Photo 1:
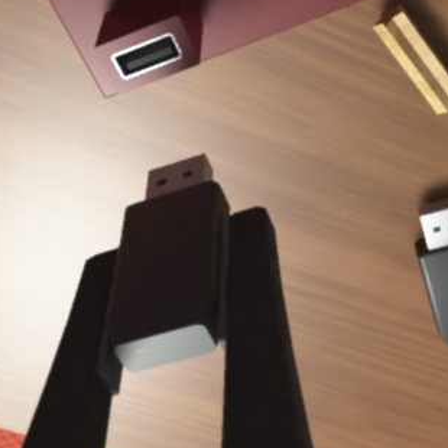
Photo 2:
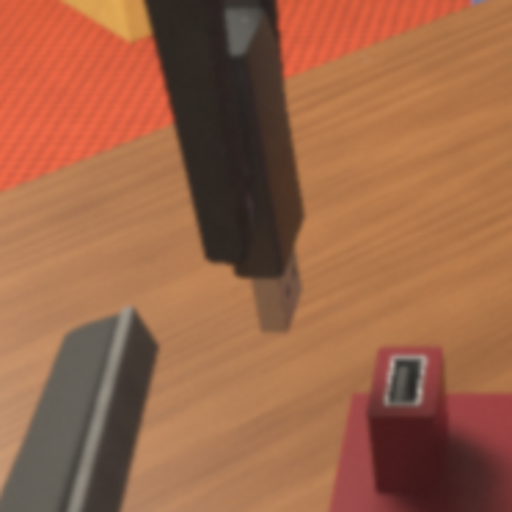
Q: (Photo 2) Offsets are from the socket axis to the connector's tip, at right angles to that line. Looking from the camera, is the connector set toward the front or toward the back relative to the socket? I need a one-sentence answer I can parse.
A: It is set toward the back.

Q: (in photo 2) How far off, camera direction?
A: 4.2 mm too far from the camera.

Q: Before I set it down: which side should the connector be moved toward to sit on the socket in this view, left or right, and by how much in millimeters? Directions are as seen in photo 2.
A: Right, 18.1 millimeters

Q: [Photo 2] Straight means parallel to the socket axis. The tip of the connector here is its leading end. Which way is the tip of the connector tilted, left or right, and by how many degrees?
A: Right, 1.5 degrees

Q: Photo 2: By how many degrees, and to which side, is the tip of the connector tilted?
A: 1.5° to the right
